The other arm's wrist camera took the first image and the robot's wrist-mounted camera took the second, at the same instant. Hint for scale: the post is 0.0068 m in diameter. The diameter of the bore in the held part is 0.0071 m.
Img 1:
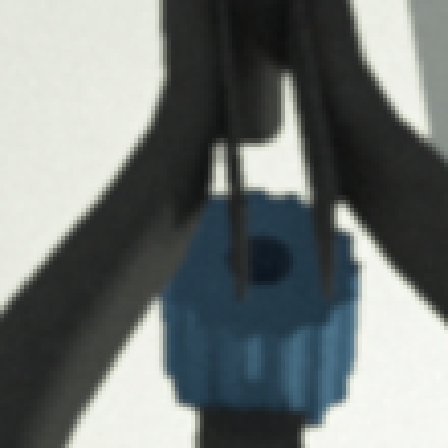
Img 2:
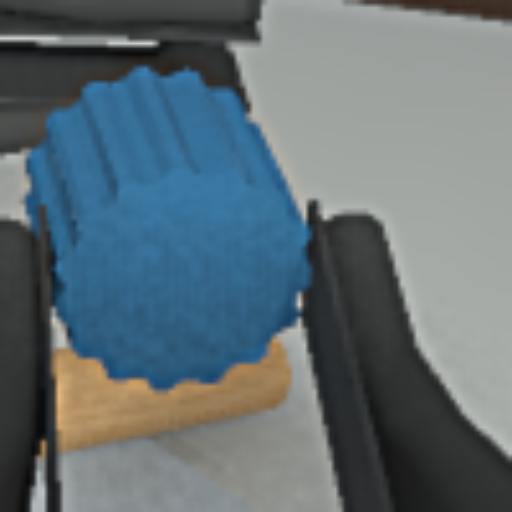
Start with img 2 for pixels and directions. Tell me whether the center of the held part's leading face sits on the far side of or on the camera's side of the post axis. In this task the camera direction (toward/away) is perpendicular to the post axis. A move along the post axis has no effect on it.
Camera's side
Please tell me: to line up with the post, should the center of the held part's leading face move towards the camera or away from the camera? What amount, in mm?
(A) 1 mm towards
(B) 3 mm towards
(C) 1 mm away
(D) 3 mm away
D
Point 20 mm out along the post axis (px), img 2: (243, 235)
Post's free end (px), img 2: (210, 115)
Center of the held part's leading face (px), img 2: (145, 176)
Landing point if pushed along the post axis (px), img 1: (263, 173)
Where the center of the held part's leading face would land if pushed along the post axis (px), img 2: (130, 107)
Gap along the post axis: 12 mm
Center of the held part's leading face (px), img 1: (260, 260)
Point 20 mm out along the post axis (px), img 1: (247, 265)
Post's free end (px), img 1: (251, 126)
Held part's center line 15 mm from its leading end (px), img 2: (180, 270)
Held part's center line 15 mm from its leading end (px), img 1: (258, 352)
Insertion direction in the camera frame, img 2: [-0.08, -0.53, 0.84]
